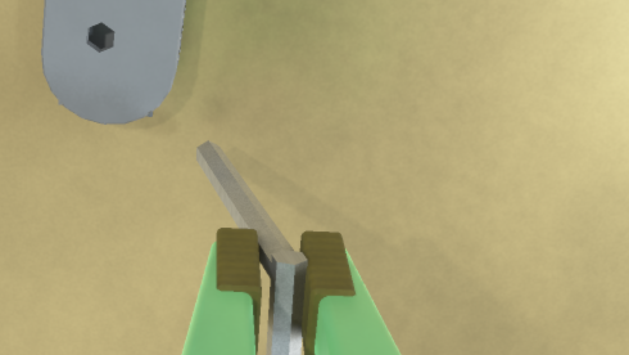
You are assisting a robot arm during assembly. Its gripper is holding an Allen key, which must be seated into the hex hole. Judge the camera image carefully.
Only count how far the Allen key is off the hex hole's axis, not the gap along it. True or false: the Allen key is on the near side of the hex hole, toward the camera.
False
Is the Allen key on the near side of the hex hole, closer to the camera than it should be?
No
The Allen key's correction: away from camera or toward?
Toward the camera.
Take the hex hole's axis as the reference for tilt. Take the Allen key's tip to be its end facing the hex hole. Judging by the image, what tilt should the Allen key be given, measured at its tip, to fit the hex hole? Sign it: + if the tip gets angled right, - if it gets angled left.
13°
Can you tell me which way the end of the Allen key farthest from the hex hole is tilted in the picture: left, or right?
Right
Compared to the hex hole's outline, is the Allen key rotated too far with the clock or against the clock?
against
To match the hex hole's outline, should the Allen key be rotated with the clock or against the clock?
with
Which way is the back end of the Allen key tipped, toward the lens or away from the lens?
Toward the lens
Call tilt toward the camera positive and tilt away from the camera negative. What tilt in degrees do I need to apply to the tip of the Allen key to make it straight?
+6°
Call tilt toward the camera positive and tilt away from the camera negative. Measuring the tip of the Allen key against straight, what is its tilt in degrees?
-6°
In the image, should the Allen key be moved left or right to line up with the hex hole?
Left
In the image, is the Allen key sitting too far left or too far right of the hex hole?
Right
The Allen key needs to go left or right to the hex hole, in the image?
Left
